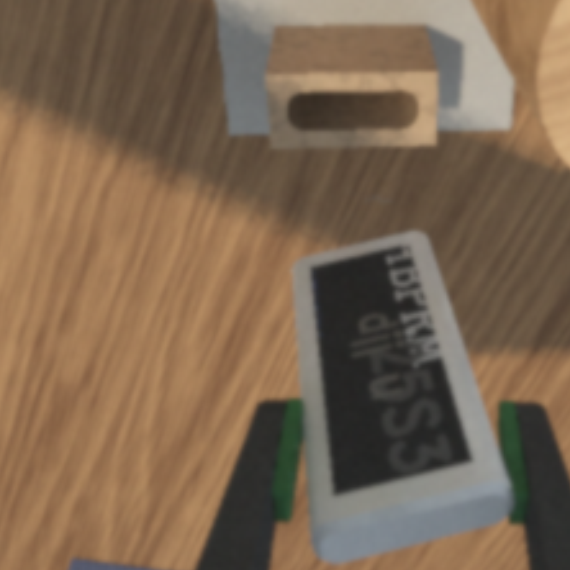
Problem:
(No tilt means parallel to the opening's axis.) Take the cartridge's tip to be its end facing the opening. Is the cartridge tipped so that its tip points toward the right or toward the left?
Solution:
Its tip points toward the left.
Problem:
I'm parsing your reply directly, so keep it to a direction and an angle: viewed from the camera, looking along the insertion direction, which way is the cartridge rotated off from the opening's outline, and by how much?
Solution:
counterclockwise 11°
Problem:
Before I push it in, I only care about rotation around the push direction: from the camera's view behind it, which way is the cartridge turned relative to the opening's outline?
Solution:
Counterclockwise
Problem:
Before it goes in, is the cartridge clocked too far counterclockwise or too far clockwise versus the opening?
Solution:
counterclockwise
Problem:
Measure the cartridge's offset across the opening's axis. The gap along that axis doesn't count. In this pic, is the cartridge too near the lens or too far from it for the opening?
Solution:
Too far
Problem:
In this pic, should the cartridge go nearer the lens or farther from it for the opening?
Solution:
Nearer
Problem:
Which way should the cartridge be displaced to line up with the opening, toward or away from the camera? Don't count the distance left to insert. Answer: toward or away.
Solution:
toward
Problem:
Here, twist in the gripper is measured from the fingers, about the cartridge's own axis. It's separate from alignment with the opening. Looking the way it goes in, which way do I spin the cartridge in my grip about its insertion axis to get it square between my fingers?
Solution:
Clockwise
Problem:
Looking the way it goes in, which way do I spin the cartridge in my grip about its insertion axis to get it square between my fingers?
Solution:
Clockwise
